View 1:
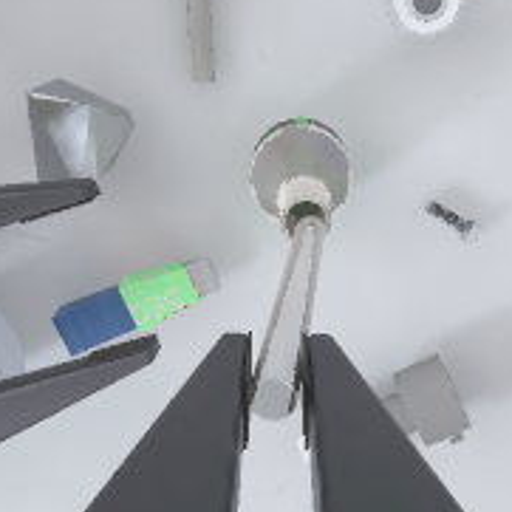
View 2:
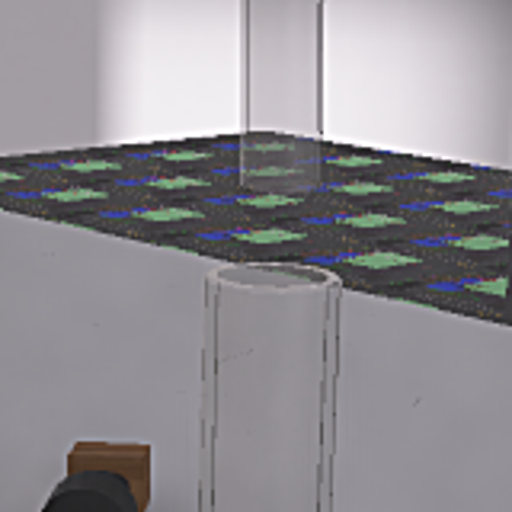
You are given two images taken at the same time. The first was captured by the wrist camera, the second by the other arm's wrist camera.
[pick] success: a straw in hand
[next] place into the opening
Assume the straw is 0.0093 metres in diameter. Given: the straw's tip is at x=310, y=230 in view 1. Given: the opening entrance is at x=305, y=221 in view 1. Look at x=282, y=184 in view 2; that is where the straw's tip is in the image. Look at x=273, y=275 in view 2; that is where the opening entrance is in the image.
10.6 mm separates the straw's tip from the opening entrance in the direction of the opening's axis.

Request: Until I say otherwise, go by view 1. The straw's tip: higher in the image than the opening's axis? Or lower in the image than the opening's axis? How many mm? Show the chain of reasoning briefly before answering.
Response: Tip at x=310, y=230, opening at x=305, y=221
Gap along the axis ≈ 10.6 mm
Pushed straight in, it lands at x=309, y=222
Its miss has a component of 1.1 px down in the image
Scale that way ≈ 3.08 px/mm
Offset = 1.1 / 3.08 = 0.4 mm
Answer: lower, 0.4 mm
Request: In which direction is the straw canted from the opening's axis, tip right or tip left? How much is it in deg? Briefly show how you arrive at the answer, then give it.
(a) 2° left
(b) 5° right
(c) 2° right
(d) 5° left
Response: Tip at x=310, y=230
50 mm back along its center line: x=299, y=281
If it were straight, that would be at x=317, y=281
The difference has a component of 18.0 px left
At about 3.94 px/mm, that's 18.0 / 3.94 = 4.6 mm
Its rear end leans asin(4.6 / 50) = 5° that way, so its tip points right
Answer: b
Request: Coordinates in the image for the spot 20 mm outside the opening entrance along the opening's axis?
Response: x=307, y=237
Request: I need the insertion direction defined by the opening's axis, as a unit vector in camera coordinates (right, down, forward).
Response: [0.00, -0.35, 0.94]
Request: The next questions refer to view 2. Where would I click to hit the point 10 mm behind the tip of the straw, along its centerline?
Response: x=282, y=99
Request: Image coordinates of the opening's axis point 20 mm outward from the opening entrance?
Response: x=278, y=104
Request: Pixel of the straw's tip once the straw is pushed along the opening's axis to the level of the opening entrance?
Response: x=279, y=274
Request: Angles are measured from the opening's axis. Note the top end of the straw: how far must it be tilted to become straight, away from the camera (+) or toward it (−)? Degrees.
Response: 5°
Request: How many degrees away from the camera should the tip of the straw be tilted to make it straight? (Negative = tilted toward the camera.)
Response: -5°
